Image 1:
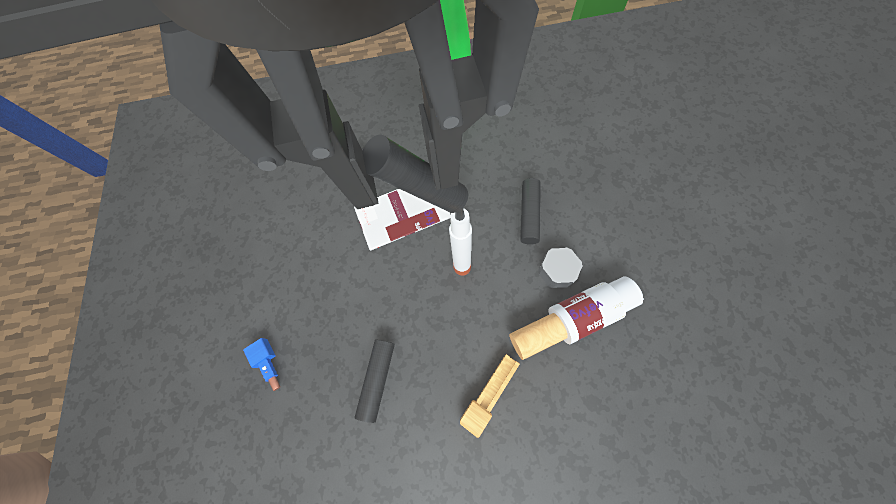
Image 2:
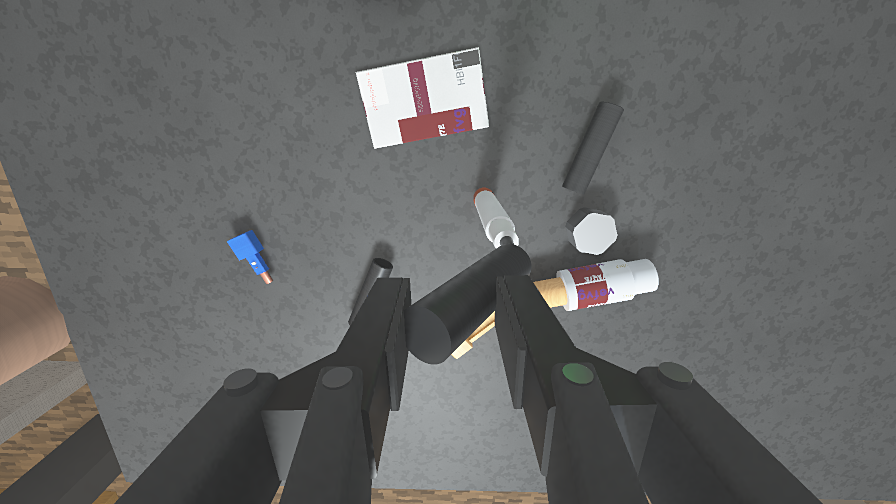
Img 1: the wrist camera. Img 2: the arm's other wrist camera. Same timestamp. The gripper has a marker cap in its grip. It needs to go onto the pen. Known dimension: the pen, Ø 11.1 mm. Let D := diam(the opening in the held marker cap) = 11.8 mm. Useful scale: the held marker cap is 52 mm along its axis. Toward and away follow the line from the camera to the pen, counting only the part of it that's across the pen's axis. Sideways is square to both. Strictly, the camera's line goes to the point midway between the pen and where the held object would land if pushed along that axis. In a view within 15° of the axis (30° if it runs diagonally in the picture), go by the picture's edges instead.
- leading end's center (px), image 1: (455,198)
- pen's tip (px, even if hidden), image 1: (459,206)
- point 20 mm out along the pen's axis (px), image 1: (458,186)
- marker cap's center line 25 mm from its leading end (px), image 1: (422,180)
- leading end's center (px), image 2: (511,263)
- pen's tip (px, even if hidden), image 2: (511,251)
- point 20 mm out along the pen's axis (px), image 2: (522,272)
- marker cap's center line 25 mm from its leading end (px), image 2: (478,290)
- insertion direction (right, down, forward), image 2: [0.00, -0.34, 0.94]
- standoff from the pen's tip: 10.8 mm
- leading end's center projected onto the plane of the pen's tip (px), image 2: (506,253)
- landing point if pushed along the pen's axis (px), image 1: (456,208)

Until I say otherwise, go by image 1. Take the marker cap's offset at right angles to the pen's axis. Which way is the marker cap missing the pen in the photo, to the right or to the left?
It's missing it to the left.

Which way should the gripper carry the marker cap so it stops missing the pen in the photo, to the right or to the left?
It should carry it to the right.

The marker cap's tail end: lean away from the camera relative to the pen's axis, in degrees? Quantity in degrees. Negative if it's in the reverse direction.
-6

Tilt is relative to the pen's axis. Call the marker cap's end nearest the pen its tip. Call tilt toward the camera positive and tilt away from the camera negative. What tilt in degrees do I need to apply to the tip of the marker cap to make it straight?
+6°

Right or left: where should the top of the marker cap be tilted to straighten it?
right

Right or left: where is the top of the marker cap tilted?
left

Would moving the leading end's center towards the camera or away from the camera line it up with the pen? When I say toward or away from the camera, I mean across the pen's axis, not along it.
away

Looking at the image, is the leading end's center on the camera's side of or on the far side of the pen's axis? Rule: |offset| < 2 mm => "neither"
neither

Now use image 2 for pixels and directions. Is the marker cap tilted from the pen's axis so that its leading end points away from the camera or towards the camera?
away
